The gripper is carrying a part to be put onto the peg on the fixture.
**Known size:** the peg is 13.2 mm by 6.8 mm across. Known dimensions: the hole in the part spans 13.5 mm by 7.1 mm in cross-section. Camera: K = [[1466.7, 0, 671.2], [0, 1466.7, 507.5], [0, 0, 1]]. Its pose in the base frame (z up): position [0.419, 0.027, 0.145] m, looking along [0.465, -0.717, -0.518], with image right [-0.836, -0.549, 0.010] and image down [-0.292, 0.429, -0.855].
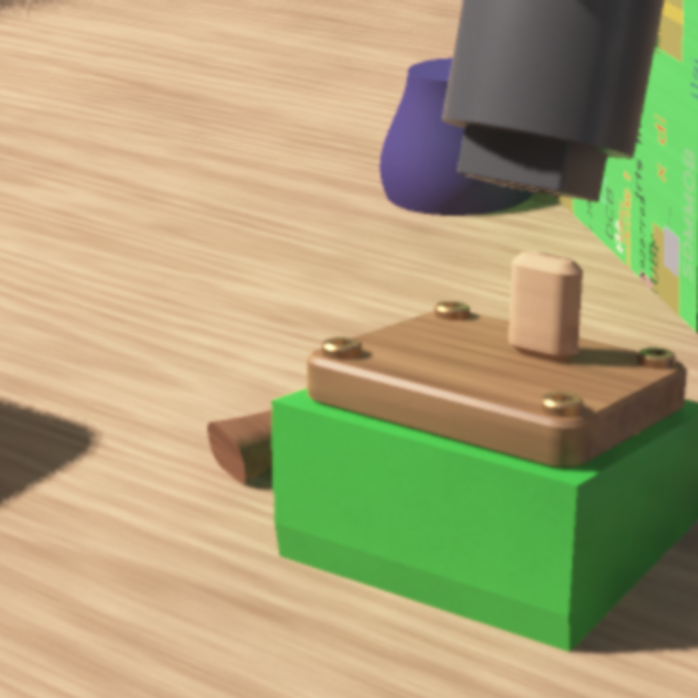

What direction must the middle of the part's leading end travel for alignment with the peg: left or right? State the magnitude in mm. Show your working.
Leading end at (528, 188), peg at (548, 256)
Gap along the axis ≈ 11.2 mm
Pushed straight on, it lands at (525, 253)
Its miss has a component of 22.8 px left
Scale that way ≈ 5.8 px/mm
Offset = 22.8 / 5.8 = 3.9 mm
So: Right, 3.9 mm
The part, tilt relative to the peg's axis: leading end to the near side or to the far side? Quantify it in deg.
Near side, 13°
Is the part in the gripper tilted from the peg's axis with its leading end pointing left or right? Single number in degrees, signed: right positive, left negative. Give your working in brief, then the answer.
Leading end at (528, 188)
20 mm back along its center line: (550, 69)
If it were straight, that would be at (534, 67)
The difference has a component of 16.1 px right
At about 6.02 px/mm, that's 16.1 / 6.02 = 2.7 mm
Its rear end leans asin(2.7 / 20) = 8° that way, so its leading end points left
So: -8
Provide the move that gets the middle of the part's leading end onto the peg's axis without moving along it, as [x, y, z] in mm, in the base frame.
[-3.9, -1.3, -0.2]
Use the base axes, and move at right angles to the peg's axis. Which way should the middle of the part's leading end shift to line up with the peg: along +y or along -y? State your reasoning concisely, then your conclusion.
Move right ≈ 3.9 mm, along [-0.80, -0.60, -0.09]
Move to the far side ≈ -1.3 mm, along [0.60, -0.79, -0.14]
y: 3.9 × -0.6 + -1.3 × -0.79 = -1.3 mm
So: -y
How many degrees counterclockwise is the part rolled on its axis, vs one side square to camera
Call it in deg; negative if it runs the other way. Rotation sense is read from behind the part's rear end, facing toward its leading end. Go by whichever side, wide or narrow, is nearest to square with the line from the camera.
-31
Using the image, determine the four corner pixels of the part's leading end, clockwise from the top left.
(454, 172), (560, 192), (601, 204), (499, 184)
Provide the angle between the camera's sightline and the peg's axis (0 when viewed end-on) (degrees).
77°
